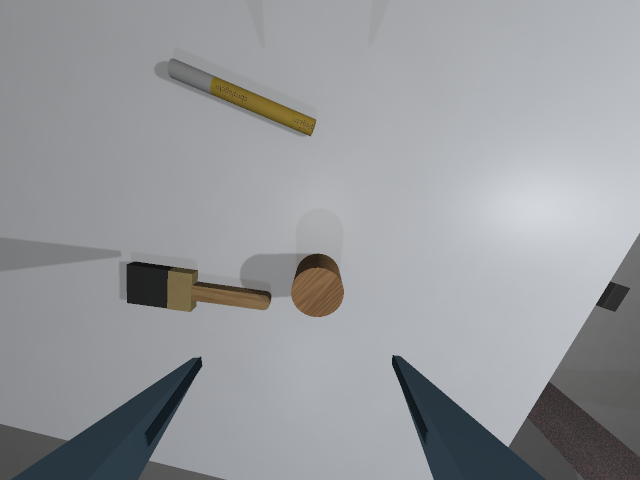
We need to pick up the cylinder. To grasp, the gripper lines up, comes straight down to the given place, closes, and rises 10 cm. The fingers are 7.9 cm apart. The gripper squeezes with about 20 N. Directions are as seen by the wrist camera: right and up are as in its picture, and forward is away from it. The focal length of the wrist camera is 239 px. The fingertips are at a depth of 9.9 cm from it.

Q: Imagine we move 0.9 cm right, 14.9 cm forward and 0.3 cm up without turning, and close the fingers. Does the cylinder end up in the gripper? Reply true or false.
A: true
